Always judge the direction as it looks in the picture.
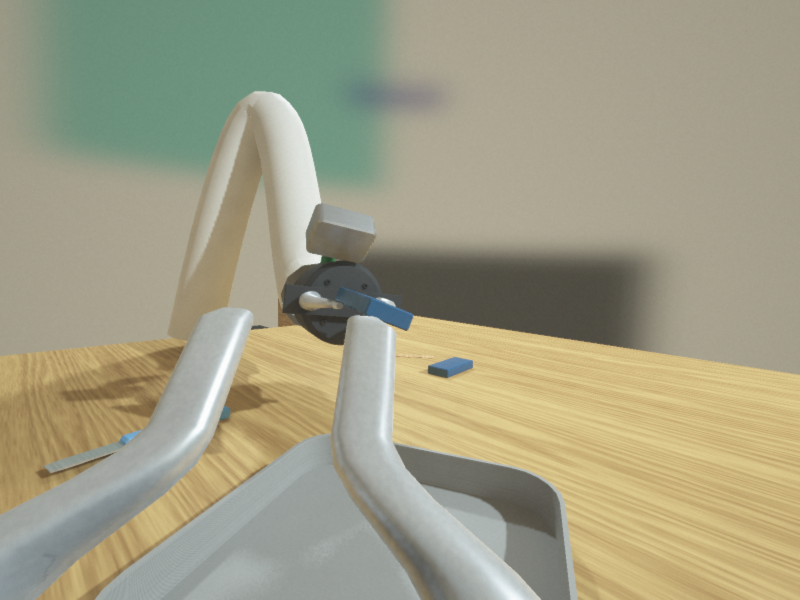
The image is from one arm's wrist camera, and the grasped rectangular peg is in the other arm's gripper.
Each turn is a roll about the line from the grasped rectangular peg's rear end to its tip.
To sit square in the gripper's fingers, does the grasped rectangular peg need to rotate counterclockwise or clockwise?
Counterclockwise
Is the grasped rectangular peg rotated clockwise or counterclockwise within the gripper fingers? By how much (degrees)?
Clockwise, 16.0°
